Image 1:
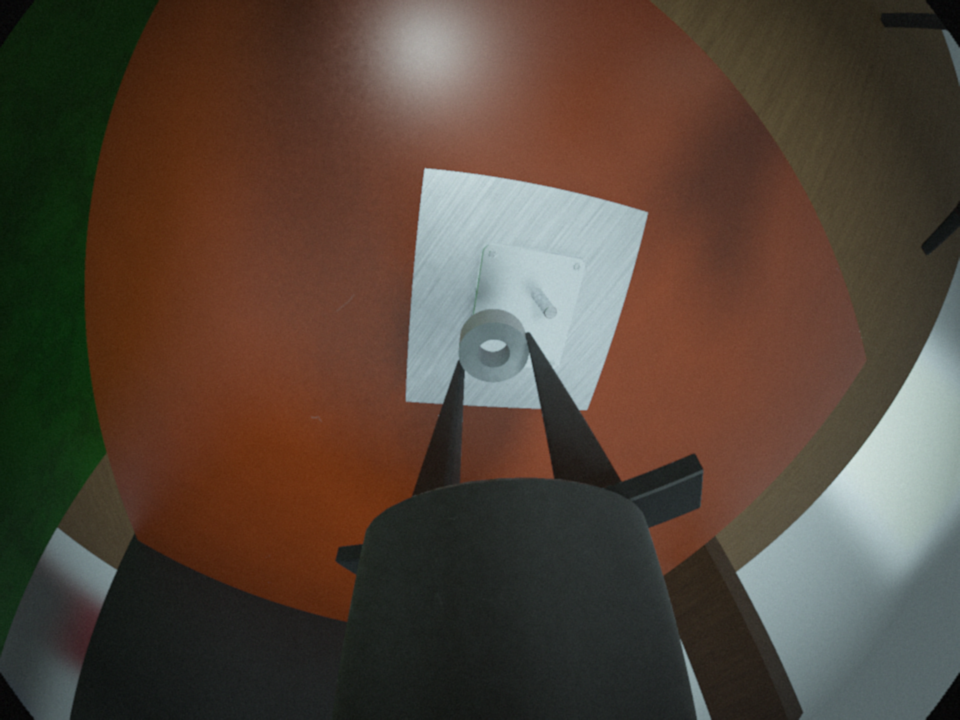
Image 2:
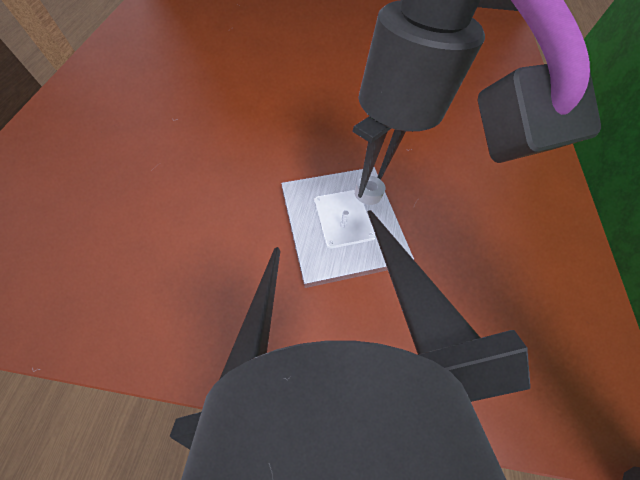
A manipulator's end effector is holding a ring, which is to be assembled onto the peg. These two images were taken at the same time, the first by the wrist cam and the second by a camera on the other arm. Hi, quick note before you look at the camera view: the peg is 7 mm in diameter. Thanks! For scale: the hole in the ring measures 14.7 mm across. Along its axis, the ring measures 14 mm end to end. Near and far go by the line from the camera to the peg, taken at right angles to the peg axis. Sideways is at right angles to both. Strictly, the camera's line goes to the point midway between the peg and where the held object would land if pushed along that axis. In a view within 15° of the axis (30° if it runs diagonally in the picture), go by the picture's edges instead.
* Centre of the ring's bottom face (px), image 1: x=492, y=338
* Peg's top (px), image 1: x=550, y=312
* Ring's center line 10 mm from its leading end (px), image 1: x=493, y=349
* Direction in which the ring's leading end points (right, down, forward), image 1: [0.00, -0.55, 0.83]
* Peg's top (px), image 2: x=345, y=212
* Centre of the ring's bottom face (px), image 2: x=368, y=194
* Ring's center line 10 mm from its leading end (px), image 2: x=370, y=188
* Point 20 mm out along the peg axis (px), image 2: x=348, y=202
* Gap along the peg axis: 9 mm
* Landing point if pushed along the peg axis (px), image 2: x=366, y=198
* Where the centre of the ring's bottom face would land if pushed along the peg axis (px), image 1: x=490, y=330
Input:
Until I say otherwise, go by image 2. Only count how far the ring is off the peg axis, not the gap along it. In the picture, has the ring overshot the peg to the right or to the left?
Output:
It has overshot to the right.
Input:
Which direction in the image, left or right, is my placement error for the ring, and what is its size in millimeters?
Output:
Right, 19 mm
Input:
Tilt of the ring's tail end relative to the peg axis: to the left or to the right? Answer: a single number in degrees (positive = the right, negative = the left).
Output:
3
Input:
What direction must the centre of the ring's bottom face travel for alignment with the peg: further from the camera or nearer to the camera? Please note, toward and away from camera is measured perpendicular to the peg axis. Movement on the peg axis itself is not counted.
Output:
Nearer
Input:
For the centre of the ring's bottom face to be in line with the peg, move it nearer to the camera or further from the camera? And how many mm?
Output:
Nearer, 26 mm
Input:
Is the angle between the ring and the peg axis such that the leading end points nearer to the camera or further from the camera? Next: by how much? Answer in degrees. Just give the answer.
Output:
Nearer, 7 degrees
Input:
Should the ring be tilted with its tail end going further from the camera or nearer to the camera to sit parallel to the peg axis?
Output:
Nearer
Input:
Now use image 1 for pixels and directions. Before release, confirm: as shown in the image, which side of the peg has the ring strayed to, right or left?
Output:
Left
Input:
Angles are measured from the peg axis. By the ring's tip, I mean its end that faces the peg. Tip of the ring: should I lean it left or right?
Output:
Left.
